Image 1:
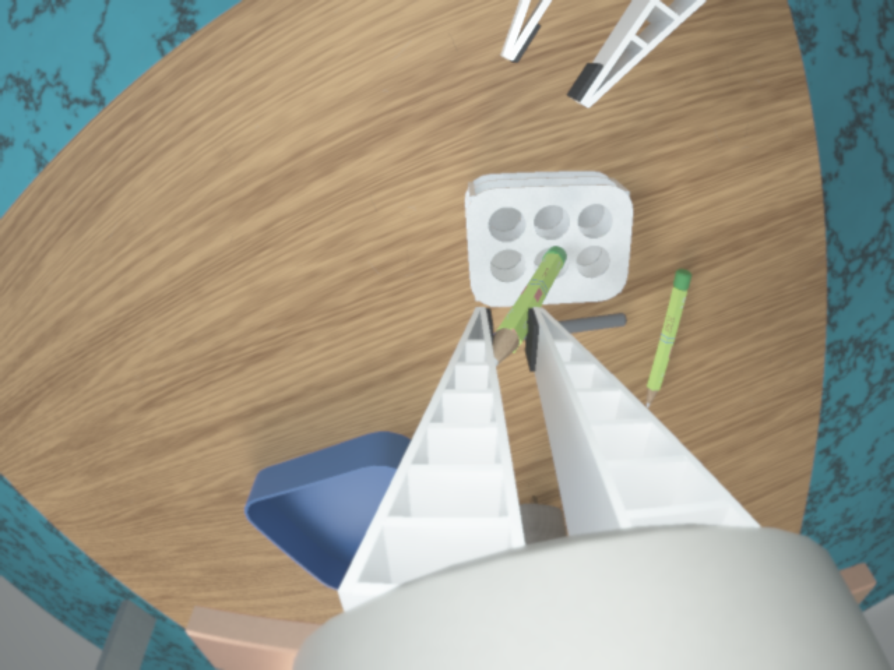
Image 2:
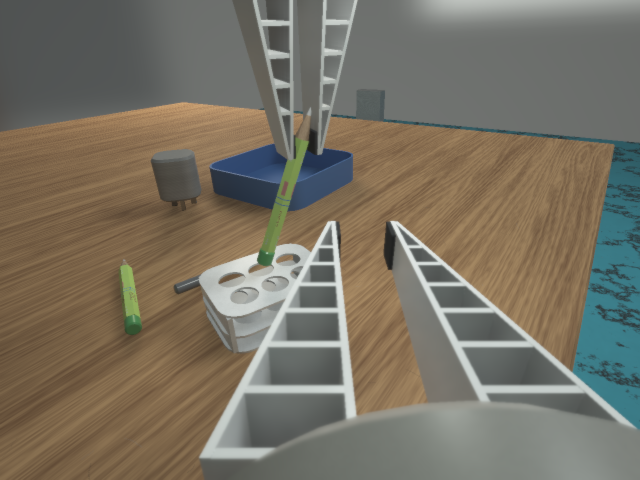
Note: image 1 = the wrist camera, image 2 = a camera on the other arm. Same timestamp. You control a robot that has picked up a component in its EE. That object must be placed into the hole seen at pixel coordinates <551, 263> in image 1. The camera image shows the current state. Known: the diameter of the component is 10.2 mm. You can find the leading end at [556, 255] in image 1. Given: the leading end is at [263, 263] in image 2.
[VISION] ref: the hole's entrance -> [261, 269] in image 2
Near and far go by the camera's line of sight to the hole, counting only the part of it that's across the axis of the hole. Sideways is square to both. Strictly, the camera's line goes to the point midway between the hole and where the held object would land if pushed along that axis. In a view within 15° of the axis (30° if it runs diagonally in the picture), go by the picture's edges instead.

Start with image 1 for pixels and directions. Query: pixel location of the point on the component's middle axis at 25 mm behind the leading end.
[545, 274]

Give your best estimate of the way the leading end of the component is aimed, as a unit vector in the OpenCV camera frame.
[0.37, -0.46, 0.81]

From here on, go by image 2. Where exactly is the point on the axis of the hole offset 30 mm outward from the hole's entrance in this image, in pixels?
[256, 230]

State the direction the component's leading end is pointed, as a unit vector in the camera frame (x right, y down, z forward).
[-0.31, 0.90, 0.31]

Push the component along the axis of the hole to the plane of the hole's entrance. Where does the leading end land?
[265, 275]

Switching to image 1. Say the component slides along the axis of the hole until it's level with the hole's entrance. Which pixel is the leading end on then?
[553, 247]

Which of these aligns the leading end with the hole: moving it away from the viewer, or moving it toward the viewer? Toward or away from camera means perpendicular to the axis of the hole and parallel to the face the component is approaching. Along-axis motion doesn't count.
Away

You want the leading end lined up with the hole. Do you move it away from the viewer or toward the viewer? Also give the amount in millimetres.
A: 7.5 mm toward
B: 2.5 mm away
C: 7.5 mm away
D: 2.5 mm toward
C

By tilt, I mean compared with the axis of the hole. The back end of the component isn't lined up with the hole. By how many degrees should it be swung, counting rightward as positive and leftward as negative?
+18.3°

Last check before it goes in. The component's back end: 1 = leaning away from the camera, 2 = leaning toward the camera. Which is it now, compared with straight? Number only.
2

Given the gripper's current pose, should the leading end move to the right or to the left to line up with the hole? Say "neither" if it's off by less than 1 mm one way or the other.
Left

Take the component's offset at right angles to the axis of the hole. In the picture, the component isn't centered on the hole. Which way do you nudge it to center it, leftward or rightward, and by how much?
Leftward, 4.2 mm
